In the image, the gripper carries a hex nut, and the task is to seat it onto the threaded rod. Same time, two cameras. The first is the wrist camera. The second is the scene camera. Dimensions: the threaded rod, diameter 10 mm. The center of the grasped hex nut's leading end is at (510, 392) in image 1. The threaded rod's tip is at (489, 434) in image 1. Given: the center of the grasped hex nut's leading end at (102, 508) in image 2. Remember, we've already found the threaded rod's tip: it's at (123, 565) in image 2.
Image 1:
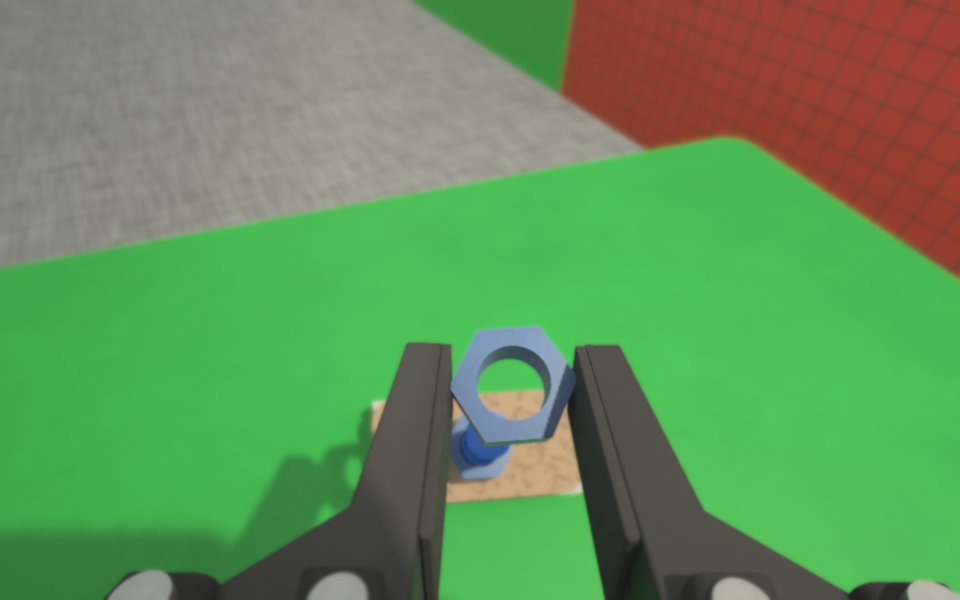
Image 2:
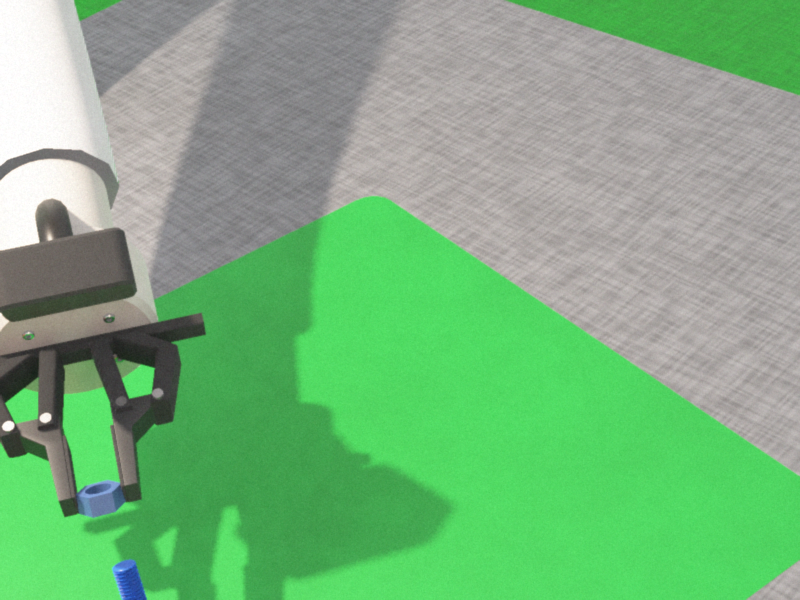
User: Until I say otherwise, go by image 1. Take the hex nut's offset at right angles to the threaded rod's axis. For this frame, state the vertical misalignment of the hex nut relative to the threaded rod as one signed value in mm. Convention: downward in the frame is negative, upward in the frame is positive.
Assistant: +4.0 mm
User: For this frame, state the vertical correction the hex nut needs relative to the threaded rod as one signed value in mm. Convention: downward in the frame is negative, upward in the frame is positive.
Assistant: -4.0 mm
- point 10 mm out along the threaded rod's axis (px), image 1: (494, 429)
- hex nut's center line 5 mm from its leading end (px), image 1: (512, 386)
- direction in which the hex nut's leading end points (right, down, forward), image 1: [0.00, 0.35, 0.94]
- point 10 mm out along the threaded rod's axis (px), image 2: (116, 542)
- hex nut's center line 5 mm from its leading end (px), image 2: (100, 497)
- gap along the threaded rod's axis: 27.1 mm
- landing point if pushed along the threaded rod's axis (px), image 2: (122, 569)
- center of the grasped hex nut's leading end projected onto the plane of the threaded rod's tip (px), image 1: (493, 415)
